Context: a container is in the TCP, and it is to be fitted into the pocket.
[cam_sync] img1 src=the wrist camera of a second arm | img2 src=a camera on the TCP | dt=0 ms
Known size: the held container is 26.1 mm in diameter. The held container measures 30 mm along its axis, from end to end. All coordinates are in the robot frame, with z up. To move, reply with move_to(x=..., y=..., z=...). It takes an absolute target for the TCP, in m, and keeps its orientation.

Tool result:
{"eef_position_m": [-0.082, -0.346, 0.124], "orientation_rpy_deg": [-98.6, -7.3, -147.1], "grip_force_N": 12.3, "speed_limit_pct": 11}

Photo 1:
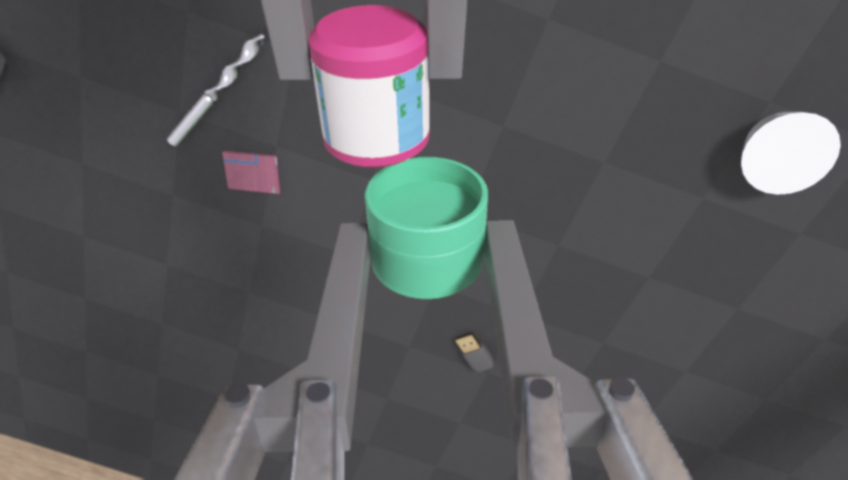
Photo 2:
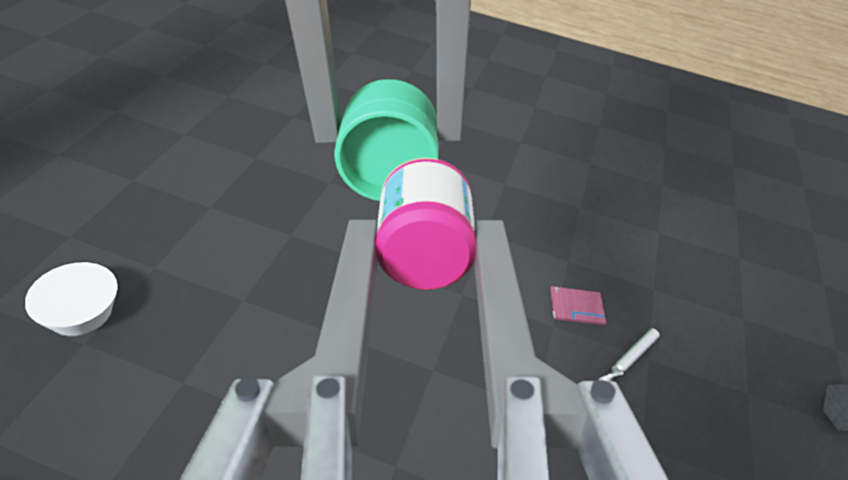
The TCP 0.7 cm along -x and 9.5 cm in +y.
move_to(x=-0.089, y=-0.251, z=0.124)
